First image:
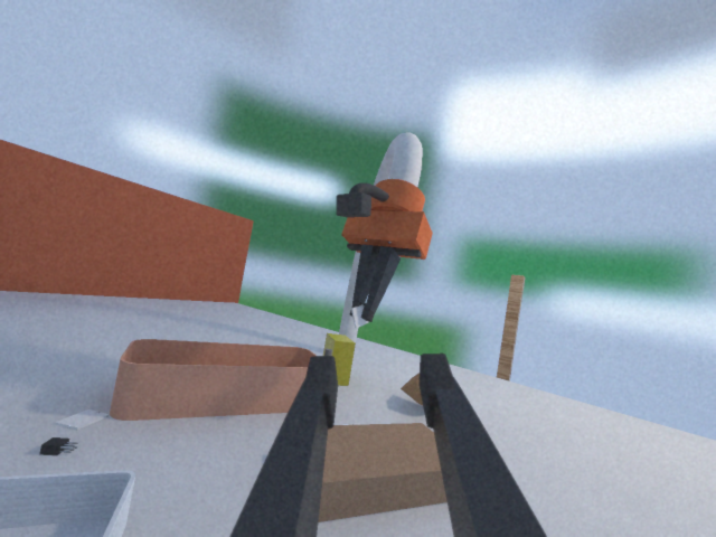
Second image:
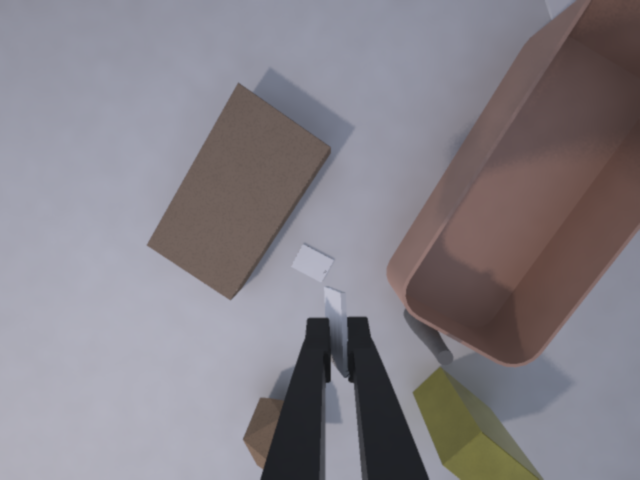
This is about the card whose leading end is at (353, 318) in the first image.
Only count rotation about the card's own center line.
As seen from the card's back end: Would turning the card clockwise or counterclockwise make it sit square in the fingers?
Counterclockwise
